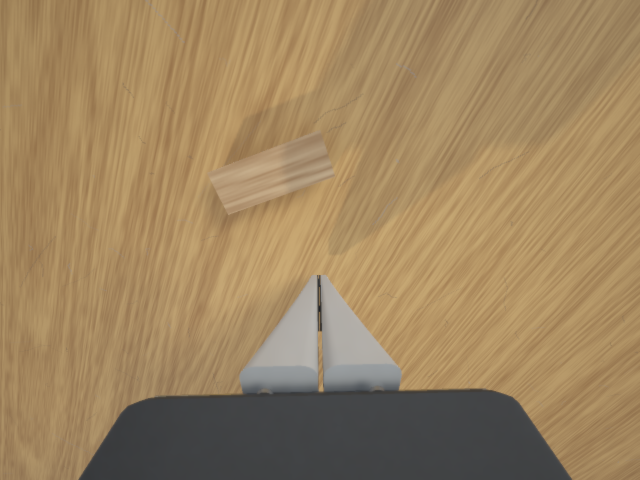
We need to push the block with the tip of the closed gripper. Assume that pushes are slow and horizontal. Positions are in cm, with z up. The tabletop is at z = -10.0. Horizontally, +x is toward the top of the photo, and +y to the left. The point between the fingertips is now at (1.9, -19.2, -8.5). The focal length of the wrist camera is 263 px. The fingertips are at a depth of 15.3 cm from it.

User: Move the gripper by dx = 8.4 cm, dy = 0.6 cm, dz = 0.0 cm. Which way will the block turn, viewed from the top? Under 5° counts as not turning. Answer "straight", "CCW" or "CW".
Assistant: CCW

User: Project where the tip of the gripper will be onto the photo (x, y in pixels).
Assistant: (305, 123)

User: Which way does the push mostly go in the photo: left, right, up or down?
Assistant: up

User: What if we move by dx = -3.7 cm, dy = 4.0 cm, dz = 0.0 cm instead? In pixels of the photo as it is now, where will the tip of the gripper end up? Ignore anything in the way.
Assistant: (256, 332)

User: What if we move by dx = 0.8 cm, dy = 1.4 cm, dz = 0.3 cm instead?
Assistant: (294, 271)
